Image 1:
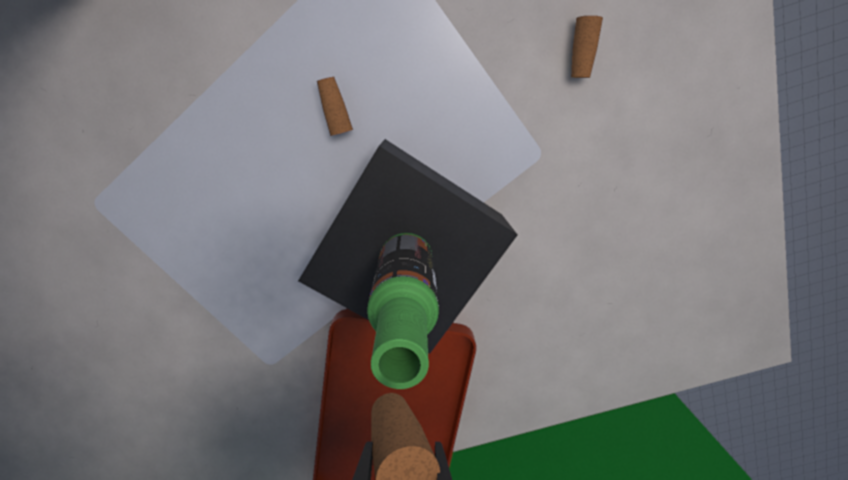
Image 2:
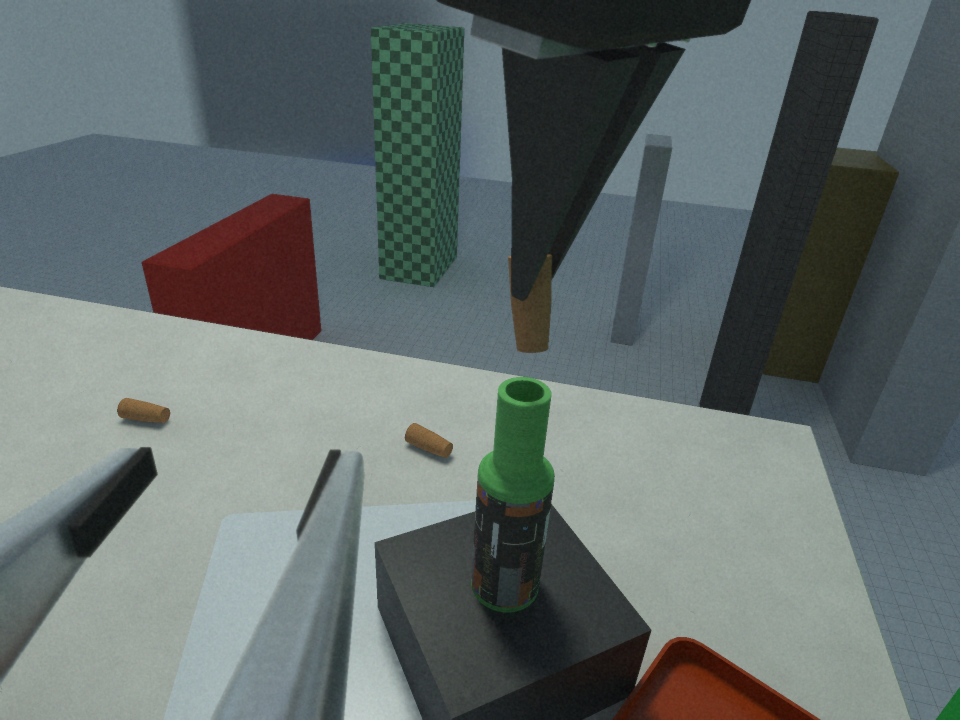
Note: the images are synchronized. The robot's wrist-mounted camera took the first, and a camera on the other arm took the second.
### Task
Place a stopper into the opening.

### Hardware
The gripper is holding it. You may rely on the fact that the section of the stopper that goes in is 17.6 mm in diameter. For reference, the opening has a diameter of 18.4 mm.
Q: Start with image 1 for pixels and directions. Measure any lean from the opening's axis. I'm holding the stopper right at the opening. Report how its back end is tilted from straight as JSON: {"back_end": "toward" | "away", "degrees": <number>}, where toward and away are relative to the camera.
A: {"back_end": "toward", "degrees": 14.5}

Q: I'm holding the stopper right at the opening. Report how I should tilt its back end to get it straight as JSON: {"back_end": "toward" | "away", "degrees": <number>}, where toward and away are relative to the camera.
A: {"back_end": "away", "degrees": 14.5}

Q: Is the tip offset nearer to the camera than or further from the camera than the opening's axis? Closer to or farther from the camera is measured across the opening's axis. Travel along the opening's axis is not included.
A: Further

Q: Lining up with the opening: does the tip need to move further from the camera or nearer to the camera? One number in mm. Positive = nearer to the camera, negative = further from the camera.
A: +3

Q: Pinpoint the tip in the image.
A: (389, 410)

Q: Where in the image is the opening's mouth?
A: (399, 365)

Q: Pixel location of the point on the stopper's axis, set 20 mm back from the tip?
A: (397, 438)

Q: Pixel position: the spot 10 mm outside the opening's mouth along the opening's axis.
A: (398, 379)

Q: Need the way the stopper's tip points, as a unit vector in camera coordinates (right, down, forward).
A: [-0.21, -0.07, 0.97]

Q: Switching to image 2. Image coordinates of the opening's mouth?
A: (524, 390)

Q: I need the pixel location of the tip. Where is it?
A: (532, 349)

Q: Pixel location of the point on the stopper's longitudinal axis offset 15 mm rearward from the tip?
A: (531, 315)

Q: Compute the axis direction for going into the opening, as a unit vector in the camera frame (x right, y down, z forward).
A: [-0.05, 0.86, 0.51]

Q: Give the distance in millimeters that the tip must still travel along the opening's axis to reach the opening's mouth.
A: 25 mm

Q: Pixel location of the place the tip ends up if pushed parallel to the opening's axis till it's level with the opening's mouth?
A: (527, 395)

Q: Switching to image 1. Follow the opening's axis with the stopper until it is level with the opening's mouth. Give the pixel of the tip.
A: (393, 371)
